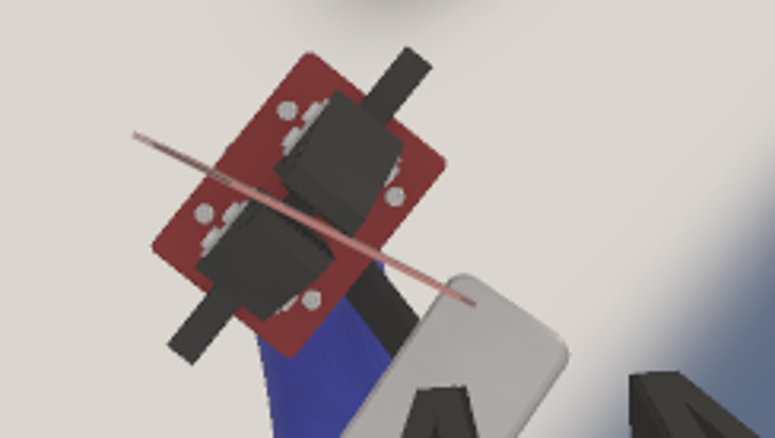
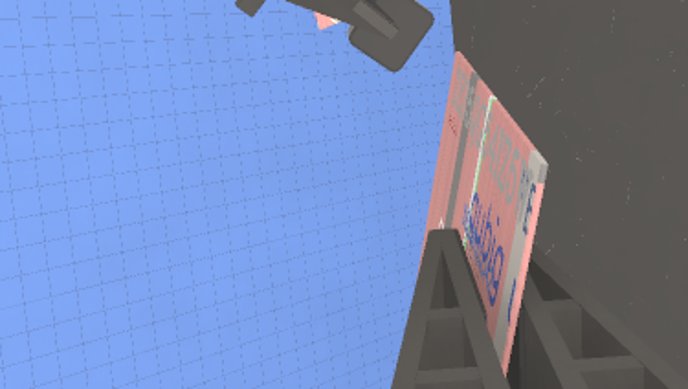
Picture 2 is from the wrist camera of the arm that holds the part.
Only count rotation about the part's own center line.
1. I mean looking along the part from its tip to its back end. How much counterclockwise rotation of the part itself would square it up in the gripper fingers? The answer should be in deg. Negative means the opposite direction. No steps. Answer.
-12
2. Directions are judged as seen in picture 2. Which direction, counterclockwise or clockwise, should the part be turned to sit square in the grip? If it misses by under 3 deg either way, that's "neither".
counterclockwise
